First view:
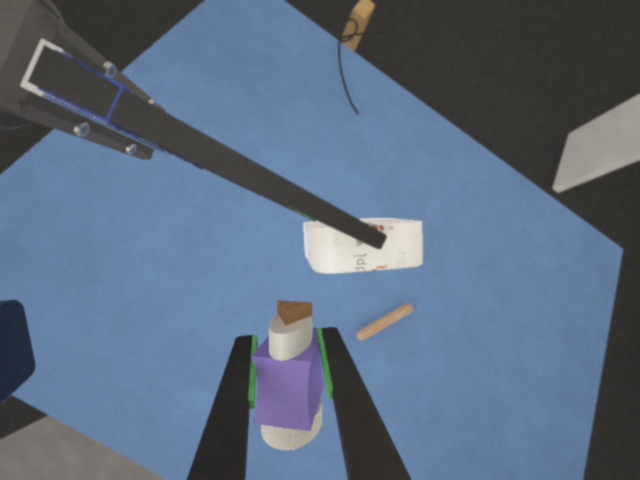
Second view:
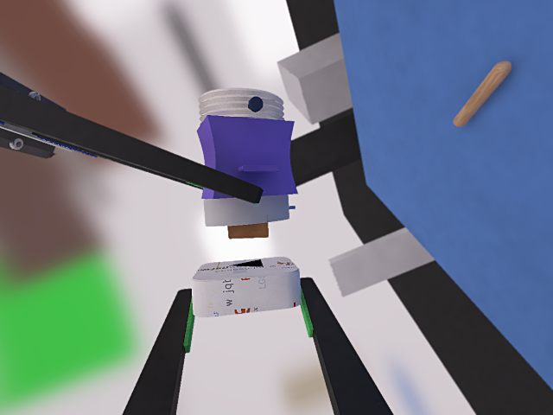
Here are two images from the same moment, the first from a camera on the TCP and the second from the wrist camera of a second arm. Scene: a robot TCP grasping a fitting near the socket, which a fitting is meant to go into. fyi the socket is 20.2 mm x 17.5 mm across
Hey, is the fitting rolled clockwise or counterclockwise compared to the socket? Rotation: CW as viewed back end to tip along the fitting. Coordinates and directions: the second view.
Counterclockwise
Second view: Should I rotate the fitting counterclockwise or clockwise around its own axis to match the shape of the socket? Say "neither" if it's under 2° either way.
Clockwise
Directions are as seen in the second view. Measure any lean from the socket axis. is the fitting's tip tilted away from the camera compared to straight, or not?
yes
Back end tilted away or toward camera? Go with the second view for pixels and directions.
toward
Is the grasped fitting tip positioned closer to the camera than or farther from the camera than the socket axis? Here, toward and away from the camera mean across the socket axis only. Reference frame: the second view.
Closer
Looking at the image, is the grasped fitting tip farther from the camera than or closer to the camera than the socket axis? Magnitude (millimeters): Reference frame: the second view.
Closer, 34.7 mm
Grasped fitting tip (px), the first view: (291, 304)
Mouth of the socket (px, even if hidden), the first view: (368, 257)
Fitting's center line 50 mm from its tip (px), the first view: (292, 412)
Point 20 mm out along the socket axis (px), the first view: (369, 301)
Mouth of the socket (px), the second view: (250, 263)
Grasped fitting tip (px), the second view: (250, 236)
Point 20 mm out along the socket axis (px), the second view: (248, 226)
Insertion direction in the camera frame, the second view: [0.06, 1.00, 0.00]
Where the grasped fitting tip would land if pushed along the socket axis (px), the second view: (253, 280)
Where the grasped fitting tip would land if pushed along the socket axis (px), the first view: (289, 262)
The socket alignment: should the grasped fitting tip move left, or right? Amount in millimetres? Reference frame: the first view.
Right, 34.3 mm
